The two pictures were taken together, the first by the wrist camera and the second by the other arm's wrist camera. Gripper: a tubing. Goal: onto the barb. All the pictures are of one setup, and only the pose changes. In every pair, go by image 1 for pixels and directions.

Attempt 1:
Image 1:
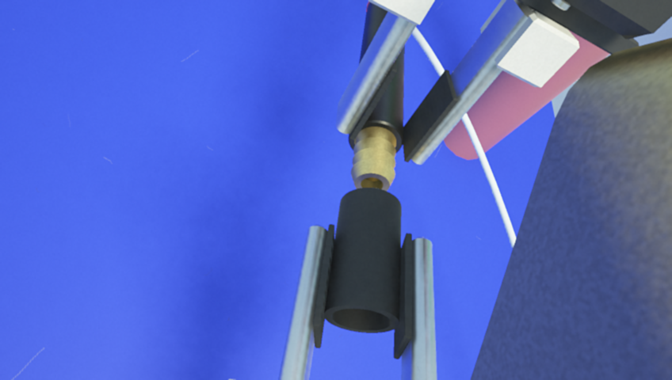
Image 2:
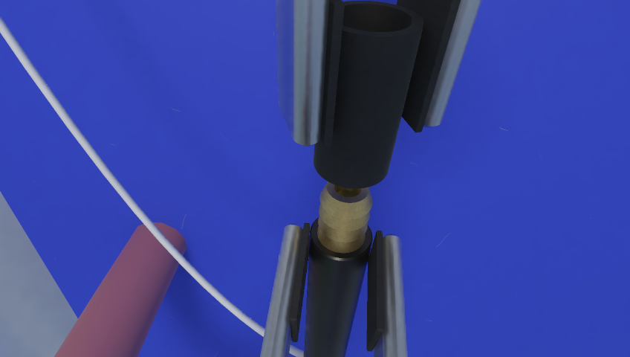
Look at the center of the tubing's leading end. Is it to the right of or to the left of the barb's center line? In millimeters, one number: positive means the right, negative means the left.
0
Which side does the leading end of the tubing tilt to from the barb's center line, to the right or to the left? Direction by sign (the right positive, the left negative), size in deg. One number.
0

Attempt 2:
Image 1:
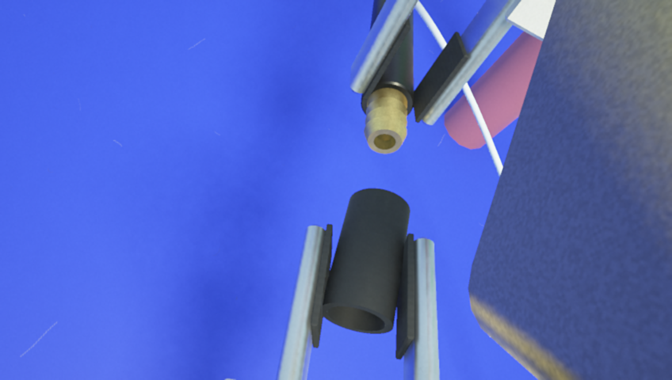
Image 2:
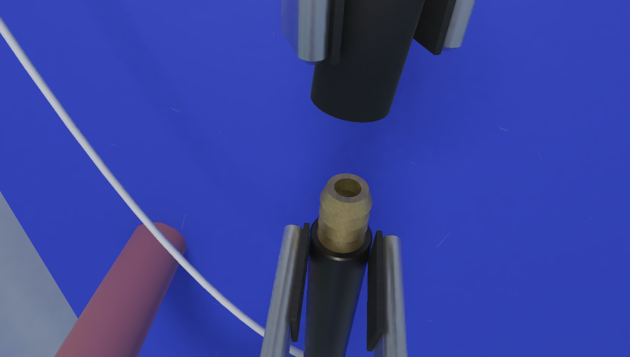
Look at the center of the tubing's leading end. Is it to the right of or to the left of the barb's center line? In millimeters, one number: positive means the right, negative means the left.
0
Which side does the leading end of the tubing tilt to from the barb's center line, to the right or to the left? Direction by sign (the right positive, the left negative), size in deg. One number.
7

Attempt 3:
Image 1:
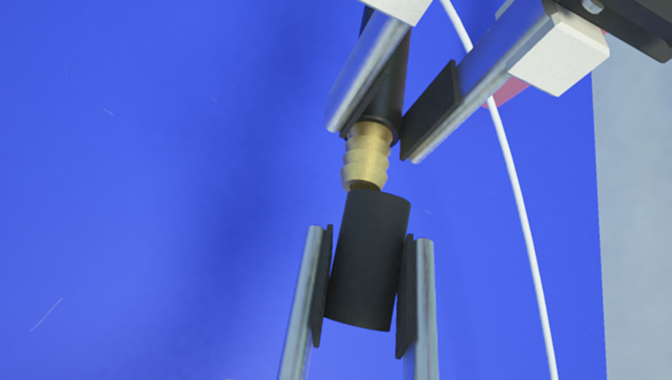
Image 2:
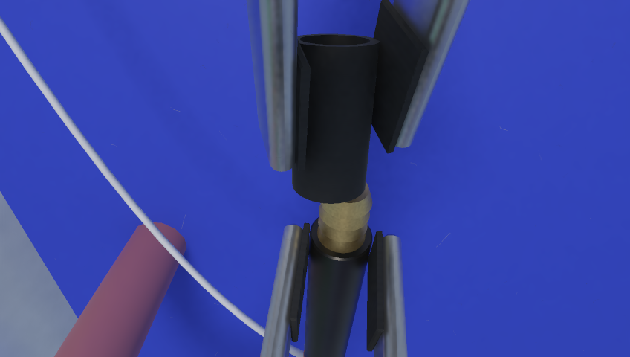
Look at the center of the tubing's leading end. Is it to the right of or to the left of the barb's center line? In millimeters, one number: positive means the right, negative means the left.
6
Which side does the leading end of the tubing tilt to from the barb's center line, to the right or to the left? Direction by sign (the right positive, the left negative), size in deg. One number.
3
